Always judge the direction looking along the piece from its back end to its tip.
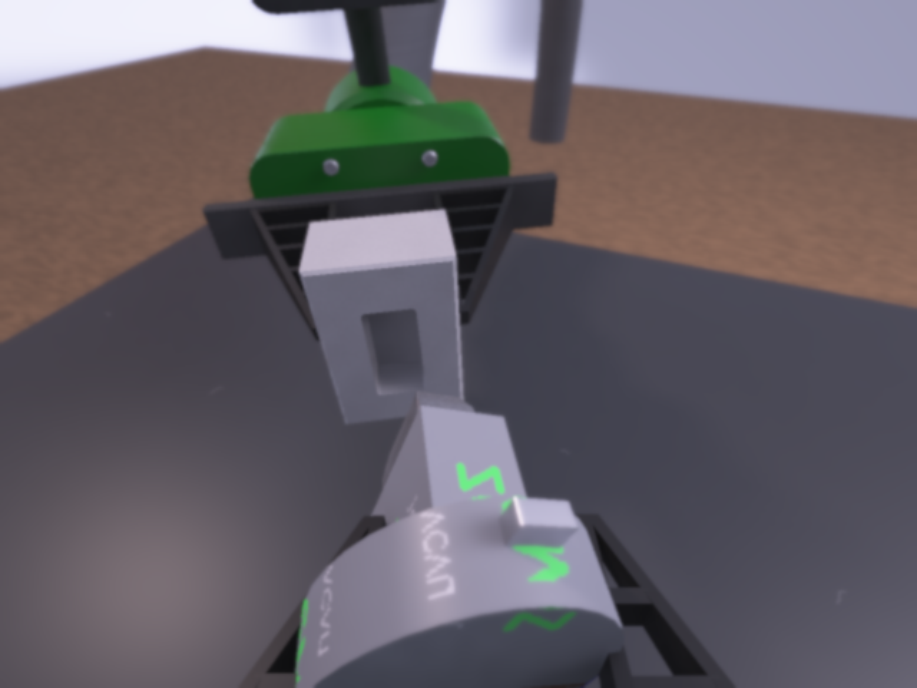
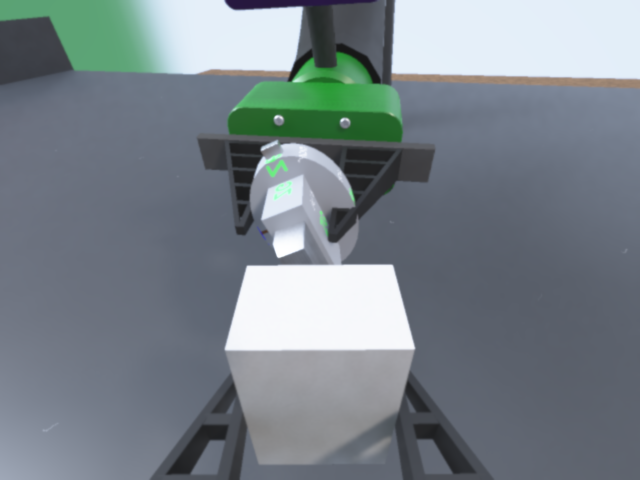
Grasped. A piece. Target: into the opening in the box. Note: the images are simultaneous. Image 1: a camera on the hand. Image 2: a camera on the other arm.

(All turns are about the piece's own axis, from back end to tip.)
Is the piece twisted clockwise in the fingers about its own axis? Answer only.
yes

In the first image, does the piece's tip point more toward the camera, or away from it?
away

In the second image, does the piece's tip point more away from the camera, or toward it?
toward
